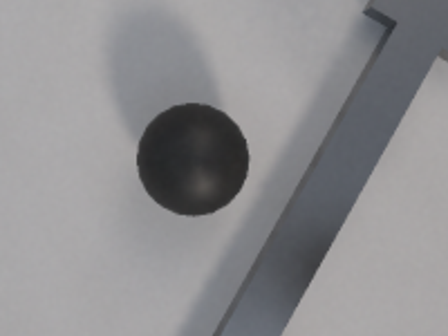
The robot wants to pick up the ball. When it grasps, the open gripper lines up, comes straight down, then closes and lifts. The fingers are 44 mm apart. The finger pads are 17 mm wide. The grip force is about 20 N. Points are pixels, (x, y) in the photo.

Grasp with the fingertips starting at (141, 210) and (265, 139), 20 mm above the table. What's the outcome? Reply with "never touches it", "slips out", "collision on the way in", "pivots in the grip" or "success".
success
